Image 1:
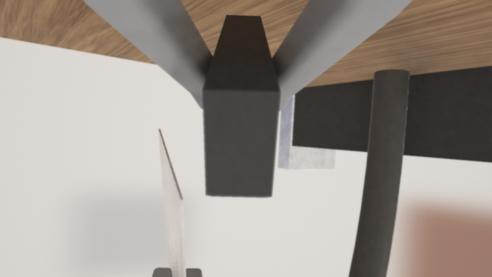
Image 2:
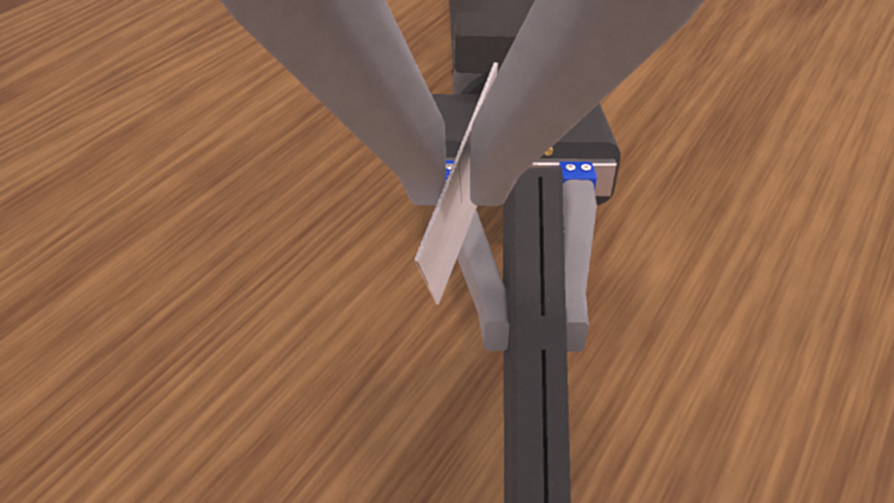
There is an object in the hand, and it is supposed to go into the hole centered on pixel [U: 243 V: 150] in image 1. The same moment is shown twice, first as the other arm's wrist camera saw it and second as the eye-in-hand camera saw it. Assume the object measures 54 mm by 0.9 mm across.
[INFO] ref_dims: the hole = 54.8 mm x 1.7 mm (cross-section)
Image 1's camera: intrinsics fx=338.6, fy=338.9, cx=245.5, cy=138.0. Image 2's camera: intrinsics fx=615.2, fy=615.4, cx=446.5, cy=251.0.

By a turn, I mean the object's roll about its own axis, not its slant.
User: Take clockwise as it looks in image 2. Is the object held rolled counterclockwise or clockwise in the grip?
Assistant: clockwise
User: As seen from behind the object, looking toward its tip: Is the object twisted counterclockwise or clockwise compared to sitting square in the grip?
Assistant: clockwise
